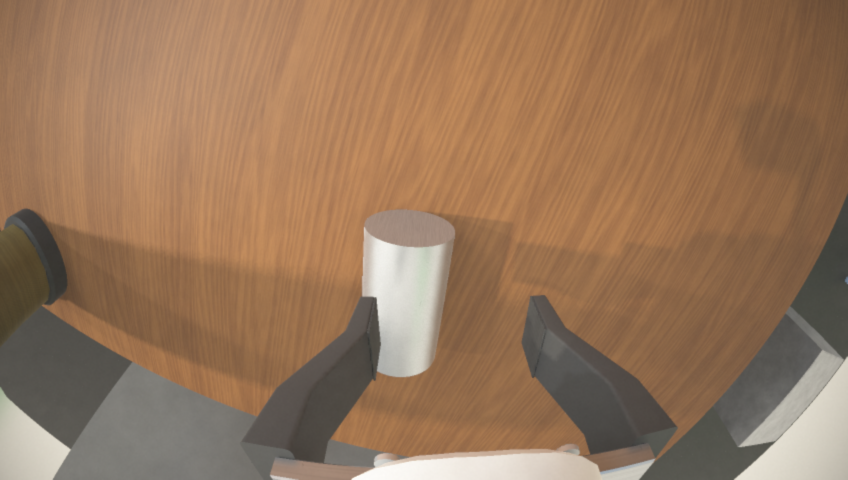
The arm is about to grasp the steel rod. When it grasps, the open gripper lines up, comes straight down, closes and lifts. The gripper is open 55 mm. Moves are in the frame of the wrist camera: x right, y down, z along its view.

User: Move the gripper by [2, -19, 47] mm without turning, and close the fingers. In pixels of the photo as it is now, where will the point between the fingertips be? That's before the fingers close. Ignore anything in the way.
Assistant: [449, 262]

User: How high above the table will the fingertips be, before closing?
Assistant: 15 mm

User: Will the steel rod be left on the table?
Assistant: Yes

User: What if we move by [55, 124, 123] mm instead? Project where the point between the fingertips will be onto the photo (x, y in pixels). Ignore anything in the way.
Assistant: [506, 434]

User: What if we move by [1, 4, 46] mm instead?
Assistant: [448, 308]

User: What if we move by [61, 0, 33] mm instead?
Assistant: [572, 302]

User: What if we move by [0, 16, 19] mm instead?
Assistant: [449, 348]

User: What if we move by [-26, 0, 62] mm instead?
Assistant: [395, 296]

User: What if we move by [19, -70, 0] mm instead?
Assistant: [502, 134]

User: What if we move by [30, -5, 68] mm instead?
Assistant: [496, 285]
